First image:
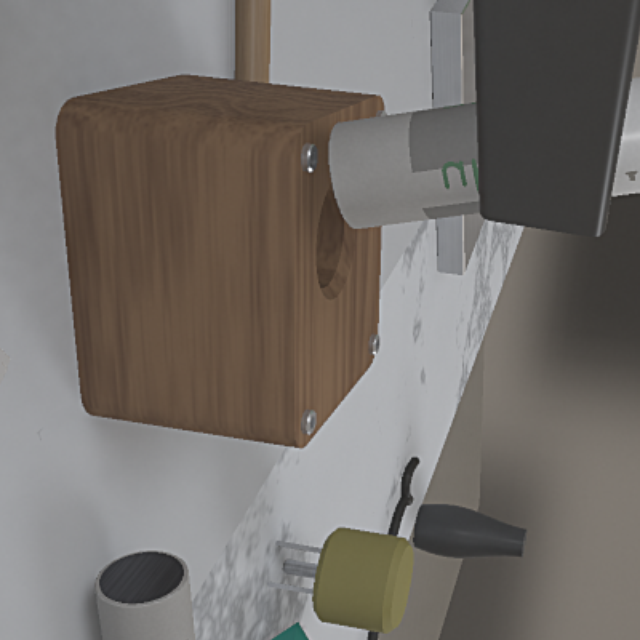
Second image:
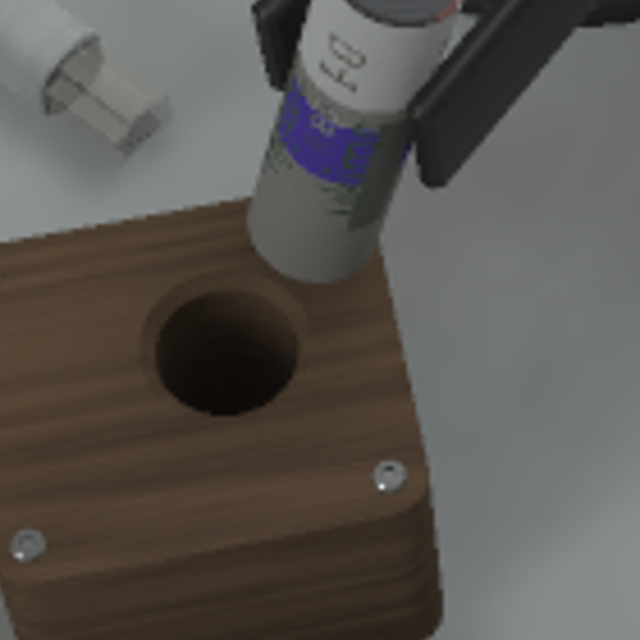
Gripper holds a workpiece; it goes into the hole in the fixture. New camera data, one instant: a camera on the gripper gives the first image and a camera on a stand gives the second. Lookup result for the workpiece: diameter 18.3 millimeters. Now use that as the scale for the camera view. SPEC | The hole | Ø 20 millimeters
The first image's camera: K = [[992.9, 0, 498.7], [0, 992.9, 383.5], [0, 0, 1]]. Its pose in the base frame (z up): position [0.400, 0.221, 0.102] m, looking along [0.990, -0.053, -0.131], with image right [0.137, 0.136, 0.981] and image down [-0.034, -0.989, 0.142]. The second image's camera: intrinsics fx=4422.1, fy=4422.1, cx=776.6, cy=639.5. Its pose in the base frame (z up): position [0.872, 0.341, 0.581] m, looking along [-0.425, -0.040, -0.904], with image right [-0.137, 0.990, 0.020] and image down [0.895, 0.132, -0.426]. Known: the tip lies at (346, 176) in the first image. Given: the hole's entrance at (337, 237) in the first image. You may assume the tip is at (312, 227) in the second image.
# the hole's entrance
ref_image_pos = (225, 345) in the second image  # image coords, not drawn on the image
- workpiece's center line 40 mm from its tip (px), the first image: (574, 144)
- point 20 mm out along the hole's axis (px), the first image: (438, 250)
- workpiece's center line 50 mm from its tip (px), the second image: (377, 30)
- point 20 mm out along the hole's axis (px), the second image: (211, 273)
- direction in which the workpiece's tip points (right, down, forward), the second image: [-0.26, 0.43, 0.87]
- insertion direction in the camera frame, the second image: [-0.02, 0.43, 0.90]
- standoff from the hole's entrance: 6 mm
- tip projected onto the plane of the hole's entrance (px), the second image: (315, 248)
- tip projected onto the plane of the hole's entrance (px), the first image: (315, 172)
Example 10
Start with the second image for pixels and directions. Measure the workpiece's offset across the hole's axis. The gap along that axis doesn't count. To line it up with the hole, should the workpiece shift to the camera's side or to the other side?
the camera's side
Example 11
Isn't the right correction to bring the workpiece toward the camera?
Yes
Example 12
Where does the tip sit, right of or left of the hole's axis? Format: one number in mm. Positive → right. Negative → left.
+15
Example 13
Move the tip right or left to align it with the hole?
left
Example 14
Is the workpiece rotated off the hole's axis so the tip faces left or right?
left
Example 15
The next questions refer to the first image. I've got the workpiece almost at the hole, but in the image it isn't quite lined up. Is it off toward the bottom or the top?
top
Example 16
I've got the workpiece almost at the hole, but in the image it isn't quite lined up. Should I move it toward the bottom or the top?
bottom
